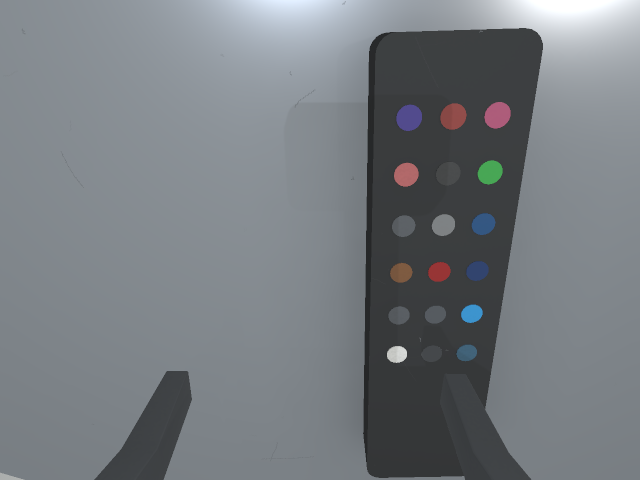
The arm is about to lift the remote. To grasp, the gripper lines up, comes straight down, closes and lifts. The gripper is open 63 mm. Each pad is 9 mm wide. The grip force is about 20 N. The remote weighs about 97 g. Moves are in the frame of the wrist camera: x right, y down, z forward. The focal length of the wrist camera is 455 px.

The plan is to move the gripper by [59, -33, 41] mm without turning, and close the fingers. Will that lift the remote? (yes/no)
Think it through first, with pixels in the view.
Open fingertips: [399, 249] and [584, 251]
Their height above the table: 5 mm
Way in: a finger hits the remote at [388, 278].
Answer: no

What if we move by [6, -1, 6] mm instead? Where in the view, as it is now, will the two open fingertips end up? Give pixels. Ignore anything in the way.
[219, 373] and [458, 375]

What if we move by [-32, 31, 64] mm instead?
[155, 413] and [316, 414]
